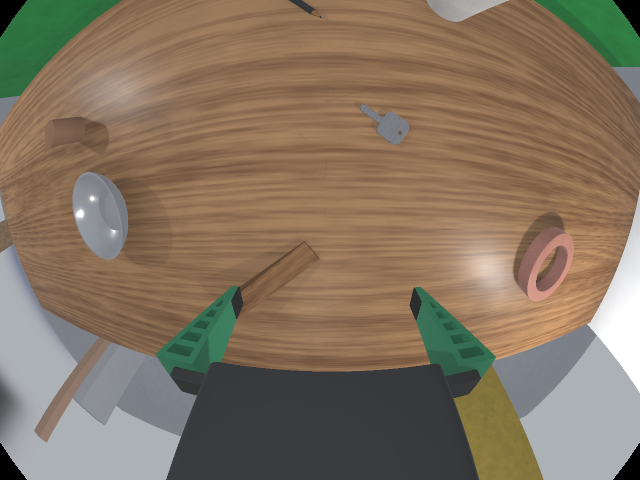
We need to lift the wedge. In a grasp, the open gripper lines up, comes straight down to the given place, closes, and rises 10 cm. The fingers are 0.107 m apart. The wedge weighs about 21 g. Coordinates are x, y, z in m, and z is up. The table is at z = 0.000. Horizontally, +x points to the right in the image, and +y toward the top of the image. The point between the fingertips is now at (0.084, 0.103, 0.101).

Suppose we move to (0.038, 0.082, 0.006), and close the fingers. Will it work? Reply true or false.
false

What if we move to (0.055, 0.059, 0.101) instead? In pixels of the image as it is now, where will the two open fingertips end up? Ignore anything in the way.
(219, 337) and (360, 345)

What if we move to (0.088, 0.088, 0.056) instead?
(265, 276) and (396, 277)

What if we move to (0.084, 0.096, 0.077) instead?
(253, 283) and (399, 284)

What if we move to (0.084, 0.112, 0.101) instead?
(239, 284) and (414, 285)

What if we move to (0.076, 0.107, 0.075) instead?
(241, 269) and (391, 270)

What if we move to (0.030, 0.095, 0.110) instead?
(172, 305) and (326, 317)

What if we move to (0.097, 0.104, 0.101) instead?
(261, 296) and (430, 295)

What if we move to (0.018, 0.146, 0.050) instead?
(182, 208) and (310, 204)
